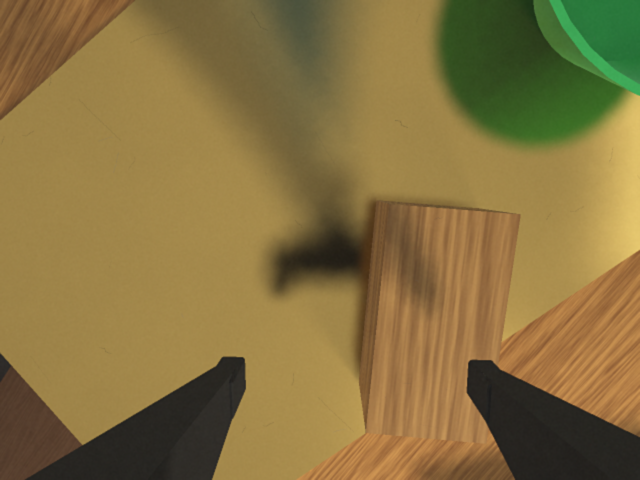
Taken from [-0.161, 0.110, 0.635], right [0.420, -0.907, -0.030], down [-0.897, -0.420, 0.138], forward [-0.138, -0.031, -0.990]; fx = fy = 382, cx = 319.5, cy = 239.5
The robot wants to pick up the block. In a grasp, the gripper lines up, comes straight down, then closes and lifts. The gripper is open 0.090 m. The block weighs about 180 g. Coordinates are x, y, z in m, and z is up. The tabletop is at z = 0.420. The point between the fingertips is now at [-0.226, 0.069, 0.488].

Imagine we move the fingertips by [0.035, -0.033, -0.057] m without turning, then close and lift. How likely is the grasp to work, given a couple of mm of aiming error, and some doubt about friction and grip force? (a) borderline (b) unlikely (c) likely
c
